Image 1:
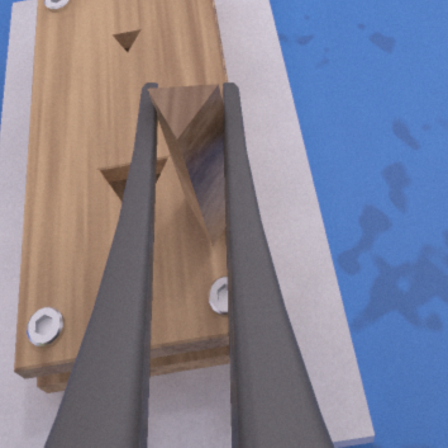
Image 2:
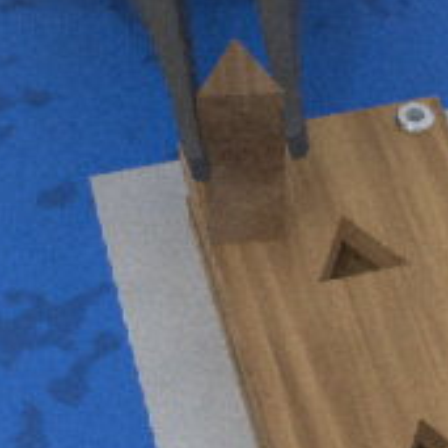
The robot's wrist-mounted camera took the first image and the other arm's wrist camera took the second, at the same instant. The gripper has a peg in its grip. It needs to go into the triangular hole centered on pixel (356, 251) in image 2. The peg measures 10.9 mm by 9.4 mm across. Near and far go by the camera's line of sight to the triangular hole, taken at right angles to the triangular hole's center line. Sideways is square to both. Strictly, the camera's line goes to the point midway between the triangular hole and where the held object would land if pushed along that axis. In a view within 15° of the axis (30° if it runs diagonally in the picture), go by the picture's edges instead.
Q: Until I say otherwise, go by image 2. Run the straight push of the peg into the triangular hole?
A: No. Swing the peg's back end 7 deg farther from the camera, pivoting on its bottom. Twist it 9 deg counterclockwise, as seen from its back end. Shift the peg 16 mm right and 5 mm closer to the camera. Then guide it straight in.

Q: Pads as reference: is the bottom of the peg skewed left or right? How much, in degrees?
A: 10 deg left

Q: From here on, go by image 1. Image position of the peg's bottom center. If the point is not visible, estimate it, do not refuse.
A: (214, 212)

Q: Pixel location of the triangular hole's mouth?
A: (134, 182)

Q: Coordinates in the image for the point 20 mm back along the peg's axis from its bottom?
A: (194, 146)

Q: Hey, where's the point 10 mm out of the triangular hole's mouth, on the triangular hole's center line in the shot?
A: (121, 157)

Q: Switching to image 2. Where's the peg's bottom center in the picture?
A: (245, 224)

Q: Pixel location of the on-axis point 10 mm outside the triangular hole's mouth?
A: (357, 202)

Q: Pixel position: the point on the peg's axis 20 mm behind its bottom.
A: (241, 132)

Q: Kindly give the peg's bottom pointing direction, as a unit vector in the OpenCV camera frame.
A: [-0.09, 0.46, 0.88]

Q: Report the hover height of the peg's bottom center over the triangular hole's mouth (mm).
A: 1

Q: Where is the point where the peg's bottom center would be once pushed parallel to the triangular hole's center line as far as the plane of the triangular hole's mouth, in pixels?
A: (246, 227)

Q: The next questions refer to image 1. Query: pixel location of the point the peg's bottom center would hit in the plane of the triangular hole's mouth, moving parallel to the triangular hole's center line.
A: (214, 214)

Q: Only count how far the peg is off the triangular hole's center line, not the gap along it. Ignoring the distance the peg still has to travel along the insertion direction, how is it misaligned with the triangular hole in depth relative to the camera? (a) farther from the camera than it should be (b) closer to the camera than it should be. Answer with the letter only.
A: b

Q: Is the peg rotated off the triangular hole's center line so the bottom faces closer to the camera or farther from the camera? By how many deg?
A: 7 deg closer

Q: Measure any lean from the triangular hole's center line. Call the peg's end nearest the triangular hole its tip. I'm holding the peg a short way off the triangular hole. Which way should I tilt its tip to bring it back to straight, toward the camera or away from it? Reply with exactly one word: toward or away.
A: away
